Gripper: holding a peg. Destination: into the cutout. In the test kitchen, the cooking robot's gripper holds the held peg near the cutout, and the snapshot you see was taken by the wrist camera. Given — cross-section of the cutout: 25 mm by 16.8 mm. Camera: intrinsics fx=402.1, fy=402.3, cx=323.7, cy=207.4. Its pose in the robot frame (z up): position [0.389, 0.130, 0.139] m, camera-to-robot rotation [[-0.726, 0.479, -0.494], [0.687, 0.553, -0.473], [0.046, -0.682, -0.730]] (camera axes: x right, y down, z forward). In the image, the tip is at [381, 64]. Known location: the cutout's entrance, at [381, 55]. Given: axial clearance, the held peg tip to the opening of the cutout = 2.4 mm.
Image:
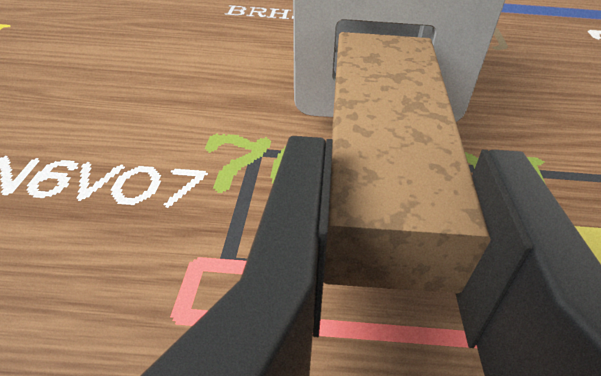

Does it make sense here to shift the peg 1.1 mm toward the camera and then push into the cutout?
Yes. It's already straight, so go ahead.

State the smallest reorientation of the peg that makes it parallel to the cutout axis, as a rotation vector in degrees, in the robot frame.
[0, 0, 0]

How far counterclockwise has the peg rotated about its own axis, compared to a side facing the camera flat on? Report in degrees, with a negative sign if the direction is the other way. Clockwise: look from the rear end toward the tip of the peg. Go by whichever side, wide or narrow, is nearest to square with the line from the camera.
-14

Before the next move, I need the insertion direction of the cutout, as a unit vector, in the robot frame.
[-0.72, -0.69, 0.00]
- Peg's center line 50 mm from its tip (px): [394, 198]
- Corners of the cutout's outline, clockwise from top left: [337, 20], [436, 26], [421, 87], [333, 81]
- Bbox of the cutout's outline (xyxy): [333, 20, 436, 87]
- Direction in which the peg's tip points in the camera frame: [0.05, -0.73, 0.68]
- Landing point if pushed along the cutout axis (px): [380, 59]
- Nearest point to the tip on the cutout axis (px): [382, 59]
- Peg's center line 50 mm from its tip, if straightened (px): [394, 198]
